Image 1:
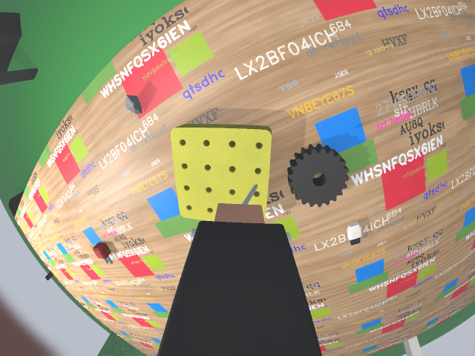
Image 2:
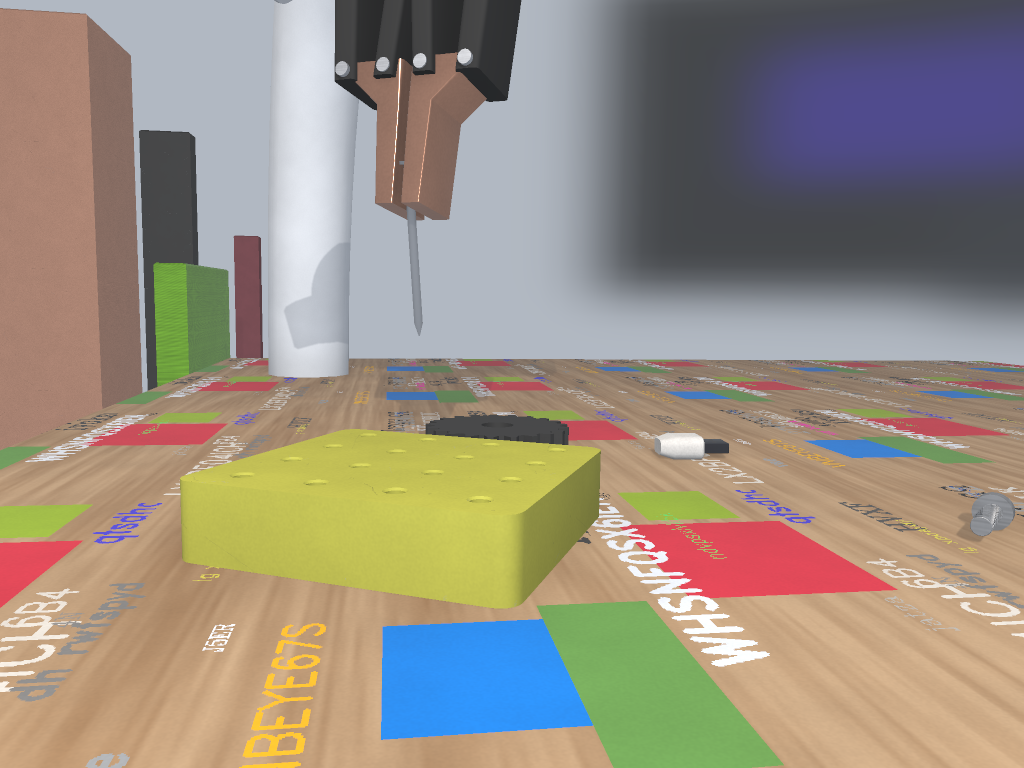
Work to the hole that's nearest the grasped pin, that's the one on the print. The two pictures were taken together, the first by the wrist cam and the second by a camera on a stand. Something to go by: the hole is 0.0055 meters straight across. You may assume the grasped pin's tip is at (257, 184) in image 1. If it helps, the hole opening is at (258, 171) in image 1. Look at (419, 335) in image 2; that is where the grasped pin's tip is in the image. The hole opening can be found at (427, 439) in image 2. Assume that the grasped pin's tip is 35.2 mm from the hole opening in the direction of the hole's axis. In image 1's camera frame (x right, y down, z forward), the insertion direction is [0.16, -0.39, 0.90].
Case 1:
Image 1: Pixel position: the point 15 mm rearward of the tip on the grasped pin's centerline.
(251, 193)

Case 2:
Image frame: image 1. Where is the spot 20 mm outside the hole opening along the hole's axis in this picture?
(256, 180)

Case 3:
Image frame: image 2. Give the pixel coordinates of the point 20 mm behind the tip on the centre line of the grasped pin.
(415, 277)

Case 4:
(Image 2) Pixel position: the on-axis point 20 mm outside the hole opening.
(428, 381)

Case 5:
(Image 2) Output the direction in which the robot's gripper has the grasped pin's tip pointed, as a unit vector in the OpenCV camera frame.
[0.03, 0.96, 0.28]

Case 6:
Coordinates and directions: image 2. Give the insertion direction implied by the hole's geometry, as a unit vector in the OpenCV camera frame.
[-0.02, 0.99, 0.11]

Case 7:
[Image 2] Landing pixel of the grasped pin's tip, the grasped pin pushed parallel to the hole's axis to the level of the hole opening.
(418, 438)

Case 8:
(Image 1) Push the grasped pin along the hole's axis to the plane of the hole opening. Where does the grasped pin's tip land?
(260, 166)

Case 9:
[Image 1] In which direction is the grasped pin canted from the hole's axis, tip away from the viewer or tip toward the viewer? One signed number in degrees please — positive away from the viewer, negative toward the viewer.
-2

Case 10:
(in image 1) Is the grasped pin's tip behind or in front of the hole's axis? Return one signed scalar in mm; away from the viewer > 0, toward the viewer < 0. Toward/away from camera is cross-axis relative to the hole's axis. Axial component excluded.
-4

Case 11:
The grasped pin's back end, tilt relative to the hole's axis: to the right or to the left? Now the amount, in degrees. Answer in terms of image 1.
10 deg left

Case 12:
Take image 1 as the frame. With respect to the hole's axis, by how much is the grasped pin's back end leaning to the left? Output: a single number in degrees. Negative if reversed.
10

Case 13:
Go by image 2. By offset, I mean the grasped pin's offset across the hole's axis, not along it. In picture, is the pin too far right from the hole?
No
